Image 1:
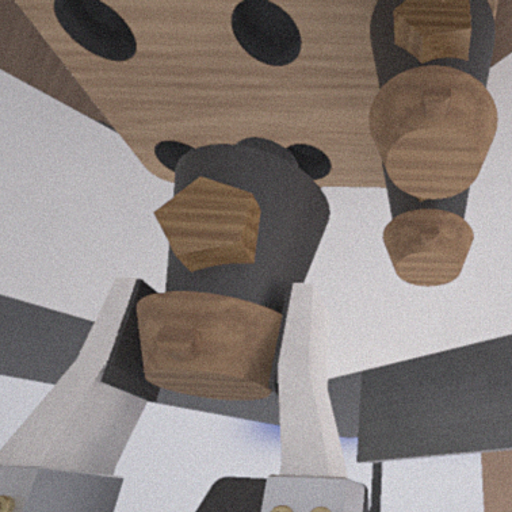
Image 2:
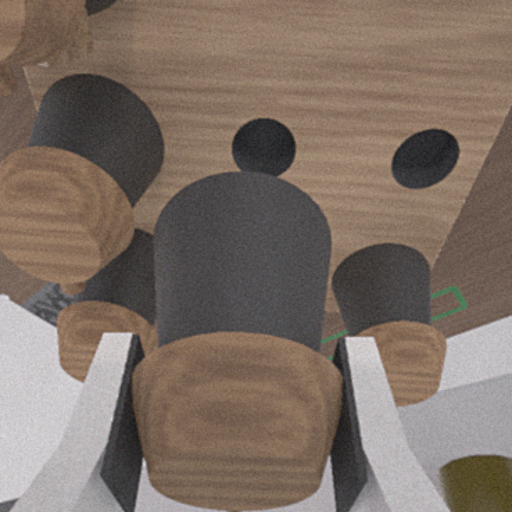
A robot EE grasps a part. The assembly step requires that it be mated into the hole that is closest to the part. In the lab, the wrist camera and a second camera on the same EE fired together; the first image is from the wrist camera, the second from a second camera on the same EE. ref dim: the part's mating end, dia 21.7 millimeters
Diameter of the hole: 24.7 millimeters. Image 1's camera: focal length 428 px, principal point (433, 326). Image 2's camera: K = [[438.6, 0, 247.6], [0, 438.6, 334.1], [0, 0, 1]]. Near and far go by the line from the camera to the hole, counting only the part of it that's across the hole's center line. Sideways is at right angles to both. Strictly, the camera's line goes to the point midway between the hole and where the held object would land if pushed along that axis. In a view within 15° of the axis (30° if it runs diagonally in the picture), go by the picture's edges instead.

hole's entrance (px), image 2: (263, 150)
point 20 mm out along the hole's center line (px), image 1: (258, 70)
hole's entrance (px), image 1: (267, 34)
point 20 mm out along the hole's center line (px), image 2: (262, 179)
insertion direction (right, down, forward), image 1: [-0.01, -0.92, 0.40]
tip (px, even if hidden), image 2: (243, 213)
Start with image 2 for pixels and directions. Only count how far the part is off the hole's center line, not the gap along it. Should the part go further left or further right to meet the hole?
right
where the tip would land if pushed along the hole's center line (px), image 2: (252, 126)
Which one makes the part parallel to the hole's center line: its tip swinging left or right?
right
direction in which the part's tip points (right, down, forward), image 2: [0.01, -0.78, 0.63]
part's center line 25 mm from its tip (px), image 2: (241, 273)
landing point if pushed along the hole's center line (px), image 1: (286, 58)
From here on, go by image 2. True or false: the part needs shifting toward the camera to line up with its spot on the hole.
False
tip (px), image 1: (266, 161)
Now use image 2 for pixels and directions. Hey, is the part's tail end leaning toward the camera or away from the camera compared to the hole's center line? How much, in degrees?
0°
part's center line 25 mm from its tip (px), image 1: (251, 221)
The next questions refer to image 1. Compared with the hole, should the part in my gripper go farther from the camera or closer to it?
It should go closer to the camera.
